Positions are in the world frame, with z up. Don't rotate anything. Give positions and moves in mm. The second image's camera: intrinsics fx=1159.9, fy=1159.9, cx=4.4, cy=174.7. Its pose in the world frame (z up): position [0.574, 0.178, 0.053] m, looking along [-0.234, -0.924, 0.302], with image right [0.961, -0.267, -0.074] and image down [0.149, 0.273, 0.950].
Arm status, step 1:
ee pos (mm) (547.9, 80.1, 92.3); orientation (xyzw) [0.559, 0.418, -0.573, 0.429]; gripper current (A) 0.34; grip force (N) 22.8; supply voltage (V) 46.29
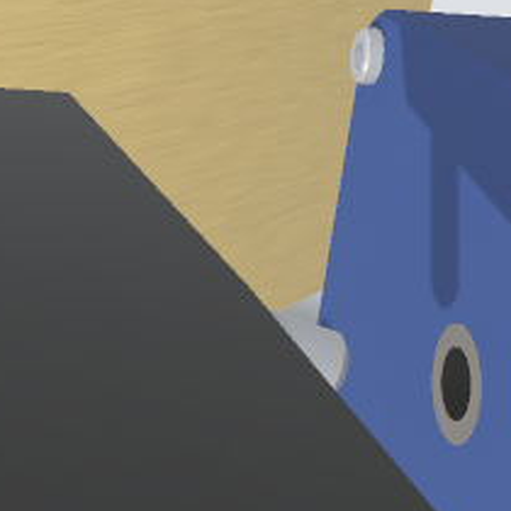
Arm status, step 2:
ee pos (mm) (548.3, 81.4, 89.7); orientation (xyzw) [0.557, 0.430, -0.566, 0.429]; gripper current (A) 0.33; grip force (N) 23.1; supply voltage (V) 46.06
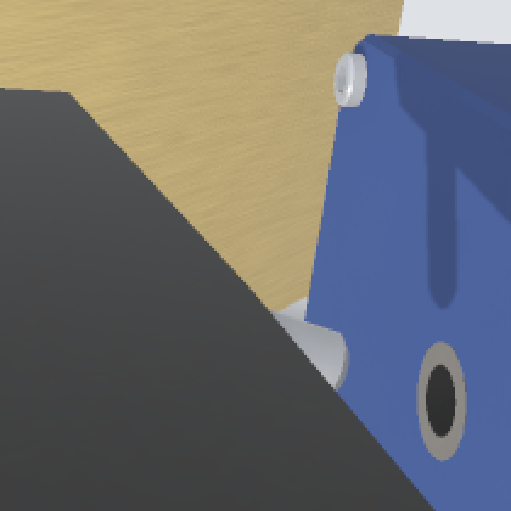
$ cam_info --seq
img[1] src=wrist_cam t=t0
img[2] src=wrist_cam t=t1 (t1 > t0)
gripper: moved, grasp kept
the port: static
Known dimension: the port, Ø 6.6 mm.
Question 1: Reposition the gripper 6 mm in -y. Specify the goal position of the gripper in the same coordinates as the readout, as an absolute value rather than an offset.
(548.3, 75.4, 89.7)
